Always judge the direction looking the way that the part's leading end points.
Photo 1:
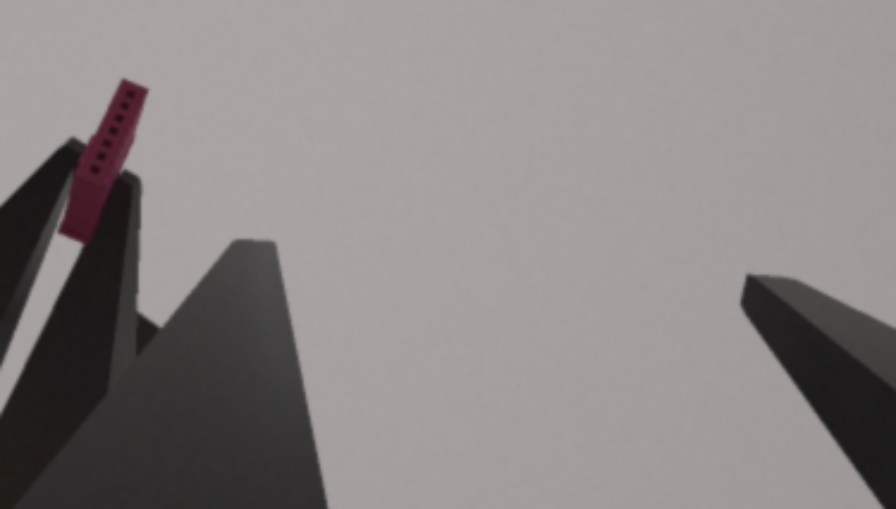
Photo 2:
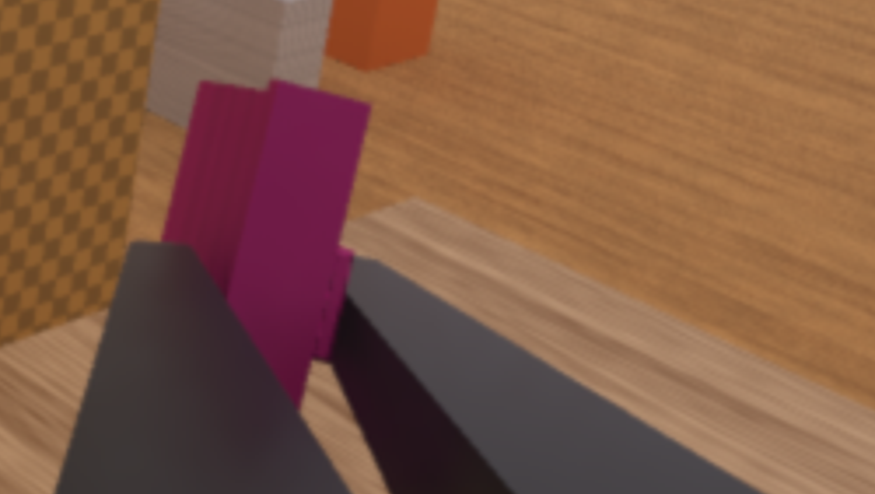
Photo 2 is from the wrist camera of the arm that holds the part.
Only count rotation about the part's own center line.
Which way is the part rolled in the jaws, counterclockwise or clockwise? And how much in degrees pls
Clockwise, 10.8 deg

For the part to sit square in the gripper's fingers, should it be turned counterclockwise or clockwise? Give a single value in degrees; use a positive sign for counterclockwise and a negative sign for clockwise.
10.8
